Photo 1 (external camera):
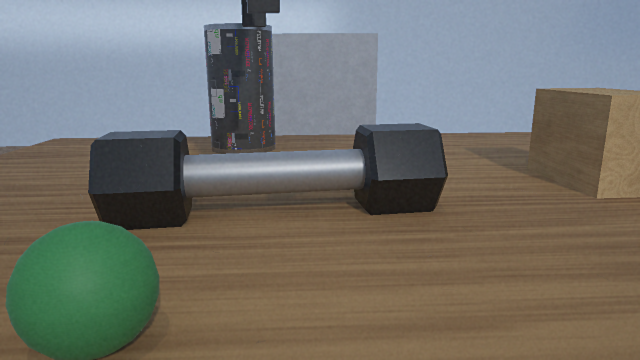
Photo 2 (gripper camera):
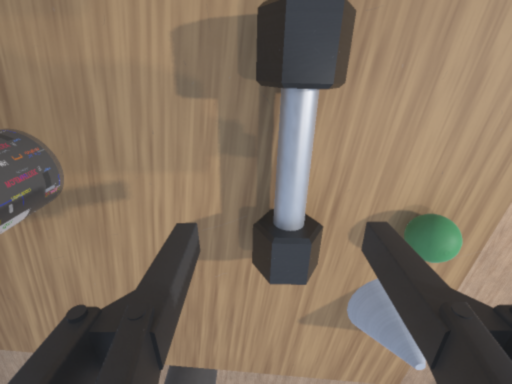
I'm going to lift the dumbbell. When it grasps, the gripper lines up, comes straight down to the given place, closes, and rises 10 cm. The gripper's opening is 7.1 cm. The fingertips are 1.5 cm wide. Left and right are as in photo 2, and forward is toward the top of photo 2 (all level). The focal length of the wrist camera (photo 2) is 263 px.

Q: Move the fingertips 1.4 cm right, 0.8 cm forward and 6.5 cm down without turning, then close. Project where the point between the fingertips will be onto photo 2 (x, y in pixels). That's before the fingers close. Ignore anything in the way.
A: (294, 169)

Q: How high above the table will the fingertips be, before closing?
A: 4.4 cm

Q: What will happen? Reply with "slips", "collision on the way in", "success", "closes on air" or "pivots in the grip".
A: closes on air

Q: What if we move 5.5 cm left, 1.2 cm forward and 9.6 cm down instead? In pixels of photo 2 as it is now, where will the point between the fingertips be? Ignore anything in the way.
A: (196, 149)

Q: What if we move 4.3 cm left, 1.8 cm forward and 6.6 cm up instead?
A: (70, 362)

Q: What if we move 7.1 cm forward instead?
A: (290, 49)

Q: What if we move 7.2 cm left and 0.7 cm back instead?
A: (118, 250)
